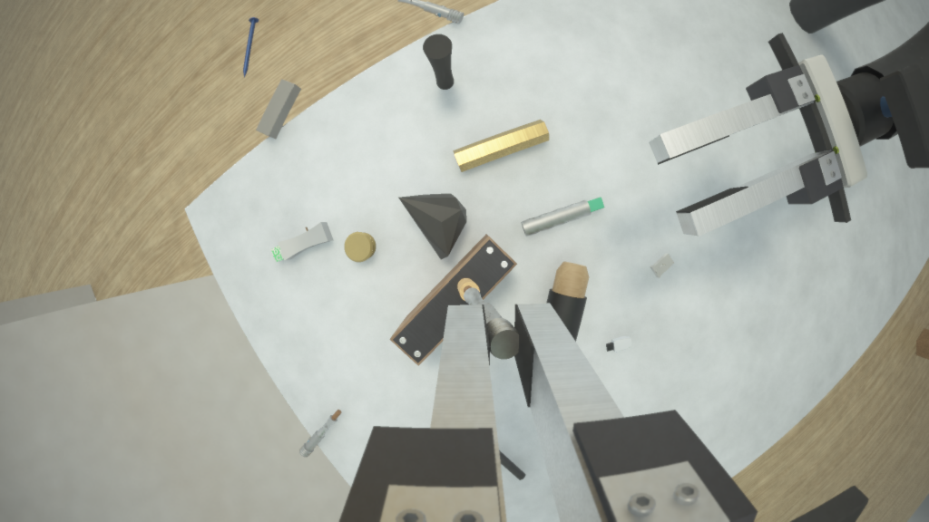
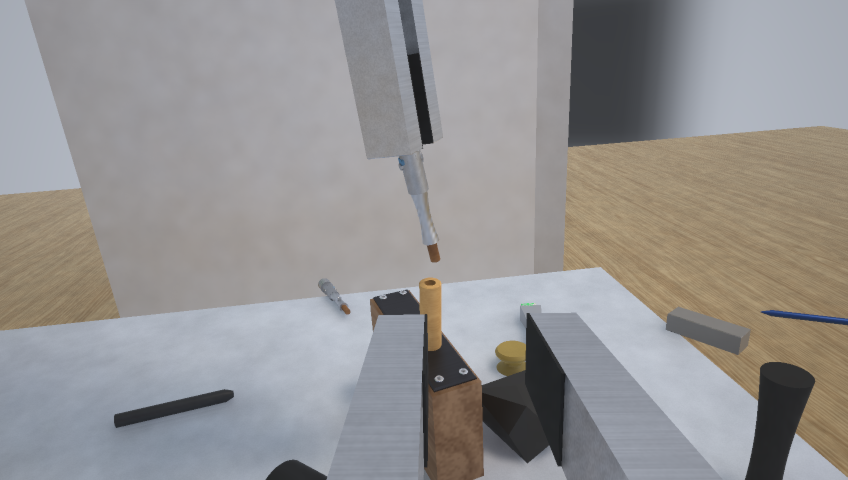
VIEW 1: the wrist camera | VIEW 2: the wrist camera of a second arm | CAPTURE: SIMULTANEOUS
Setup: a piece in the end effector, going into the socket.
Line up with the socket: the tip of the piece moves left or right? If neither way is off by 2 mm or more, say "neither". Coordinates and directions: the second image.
left
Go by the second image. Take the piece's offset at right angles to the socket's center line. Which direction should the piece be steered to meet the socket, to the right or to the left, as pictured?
It should be steered to the left.
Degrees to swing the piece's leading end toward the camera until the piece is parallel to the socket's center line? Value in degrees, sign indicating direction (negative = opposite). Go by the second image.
3
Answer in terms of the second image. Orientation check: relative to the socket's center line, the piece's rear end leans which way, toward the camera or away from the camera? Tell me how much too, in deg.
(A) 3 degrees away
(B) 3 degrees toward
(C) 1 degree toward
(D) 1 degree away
B
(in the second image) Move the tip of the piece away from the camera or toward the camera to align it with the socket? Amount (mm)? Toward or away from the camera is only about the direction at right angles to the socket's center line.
toward, 0.8 mm
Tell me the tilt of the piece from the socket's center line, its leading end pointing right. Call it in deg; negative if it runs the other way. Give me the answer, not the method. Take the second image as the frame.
12
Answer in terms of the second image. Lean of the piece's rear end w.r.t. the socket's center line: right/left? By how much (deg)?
left, 12 degrees
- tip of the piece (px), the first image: (468, 290)
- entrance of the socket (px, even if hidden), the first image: (469, 292)
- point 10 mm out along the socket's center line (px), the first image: (471, 293)
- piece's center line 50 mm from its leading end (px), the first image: (487, 318)
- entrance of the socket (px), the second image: (430, 282)
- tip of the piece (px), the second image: (435, 260)
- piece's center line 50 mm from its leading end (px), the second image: (414, 175)
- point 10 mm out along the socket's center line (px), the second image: (430, 266)
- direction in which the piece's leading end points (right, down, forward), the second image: [0.22, 0.85, 0.48]
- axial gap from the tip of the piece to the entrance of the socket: 13.7 mm
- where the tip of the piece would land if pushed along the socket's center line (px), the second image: (435, 281)
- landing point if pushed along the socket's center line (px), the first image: (466, 288)
